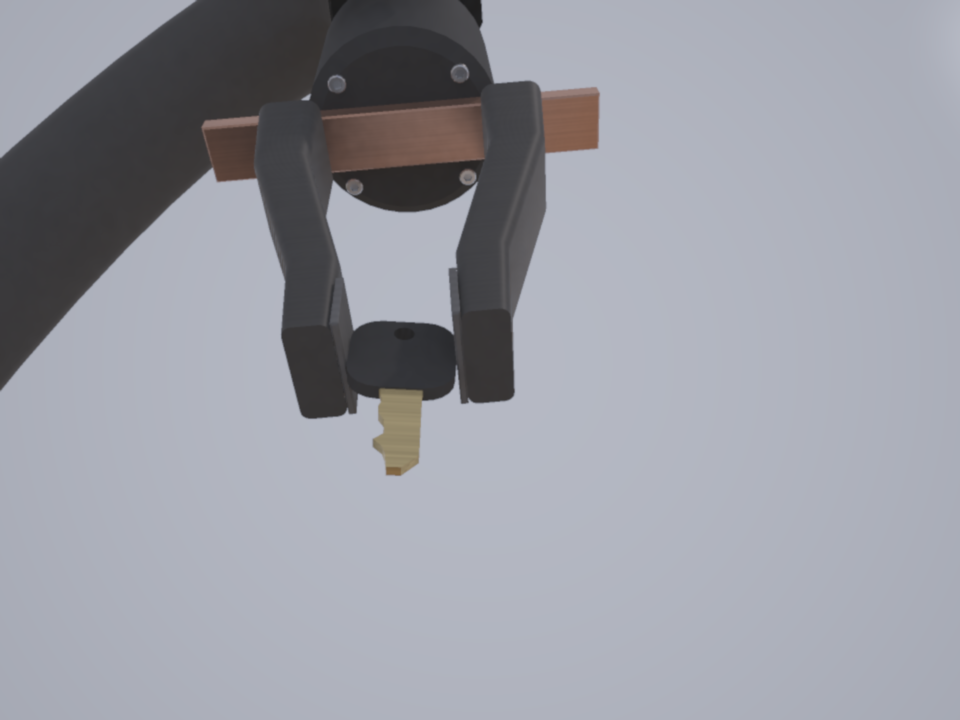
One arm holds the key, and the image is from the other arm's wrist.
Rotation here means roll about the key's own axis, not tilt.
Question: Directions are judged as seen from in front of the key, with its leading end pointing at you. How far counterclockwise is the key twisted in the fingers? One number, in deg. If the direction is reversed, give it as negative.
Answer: -8
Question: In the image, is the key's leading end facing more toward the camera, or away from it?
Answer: Toward
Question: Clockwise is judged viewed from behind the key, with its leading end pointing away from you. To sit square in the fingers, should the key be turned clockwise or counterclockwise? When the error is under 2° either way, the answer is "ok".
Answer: Clockwise
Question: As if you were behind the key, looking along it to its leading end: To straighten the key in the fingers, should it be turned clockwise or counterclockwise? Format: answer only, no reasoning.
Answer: Clockwise
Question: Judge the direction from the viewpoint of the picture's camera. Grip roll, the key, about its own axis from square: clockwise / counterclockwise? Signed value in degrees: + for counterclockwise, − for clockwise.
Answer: -8
